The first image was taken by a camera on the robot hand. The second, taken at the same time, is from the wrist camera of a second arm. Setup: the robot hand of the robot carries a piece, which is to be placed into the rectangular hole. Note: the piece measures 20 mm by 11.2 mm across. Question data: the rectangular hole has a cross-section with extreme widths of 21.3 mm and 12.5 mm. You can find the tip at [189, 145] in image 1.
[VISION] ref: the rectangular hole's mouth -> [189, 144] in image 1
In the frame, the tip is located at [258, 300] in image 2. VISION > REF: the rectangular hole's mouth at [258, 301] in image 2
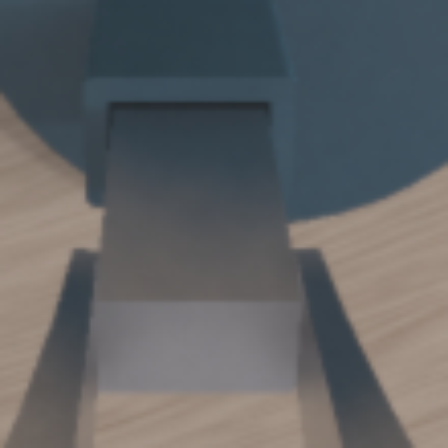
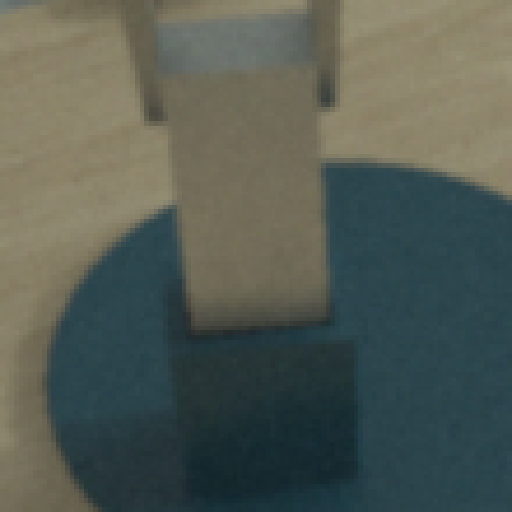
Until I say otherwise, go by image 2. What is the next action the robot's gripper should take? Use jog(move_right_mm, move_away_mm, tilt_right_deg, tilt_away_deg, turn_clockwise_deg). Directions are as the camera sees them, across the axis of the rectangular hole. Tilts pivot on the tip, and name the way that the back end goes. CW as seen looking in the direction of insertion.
jog(0.0, 0.1, 0, 0, 0)
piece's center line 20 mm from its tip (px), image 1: [192, 218]
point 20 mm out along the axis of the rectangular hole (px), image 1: [192, 216]
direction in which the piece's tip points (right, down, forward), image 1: [0.00, -0.30, 0.95]
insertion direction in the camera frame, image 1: [0.00, -0.30, 0.95]
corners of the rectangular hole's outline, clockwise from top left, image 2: [184, 278], [326, 264], [334, 324], [188, 338]
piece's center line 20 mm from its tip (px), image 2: [249, 200]
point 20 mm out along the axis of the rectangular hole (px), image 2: [249, 200]
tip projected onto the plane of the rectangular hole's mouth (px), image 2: [258, 301]
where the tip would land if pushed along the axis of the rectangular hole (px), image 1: [189, 145]
